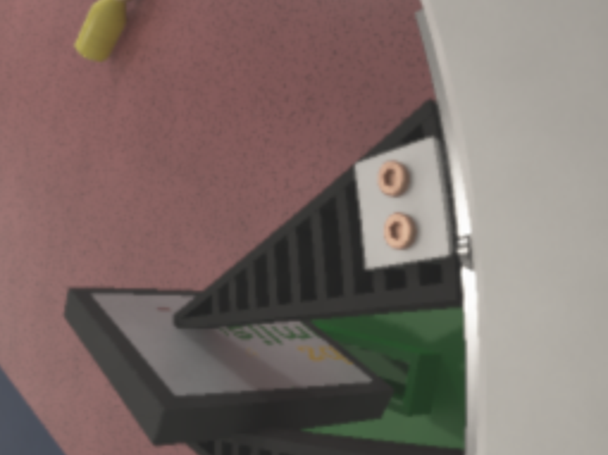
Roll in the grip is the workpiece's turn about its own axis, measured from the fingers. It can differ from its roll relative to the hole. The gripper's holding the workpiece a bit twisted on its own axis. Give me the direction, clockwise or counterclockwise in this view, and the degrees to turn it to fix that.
Counterclockwise, 31°
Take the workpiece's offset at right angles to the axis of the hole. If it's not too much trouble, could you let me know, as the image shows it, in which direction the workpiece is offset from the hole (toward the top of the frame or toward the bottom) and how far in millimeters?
Toward the top of the frame, 2.8 mm
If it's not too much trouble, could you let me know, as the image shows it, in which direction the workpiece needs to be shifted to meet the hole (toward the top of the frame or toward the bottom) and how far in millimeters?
Toward the bottom of the frame, 2.8 mm
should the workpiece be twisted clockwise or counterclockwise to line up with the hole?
counterclockwise
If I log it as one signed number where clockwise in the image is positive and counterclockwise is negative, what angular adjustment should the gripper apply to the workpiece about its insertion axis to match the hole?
-19°
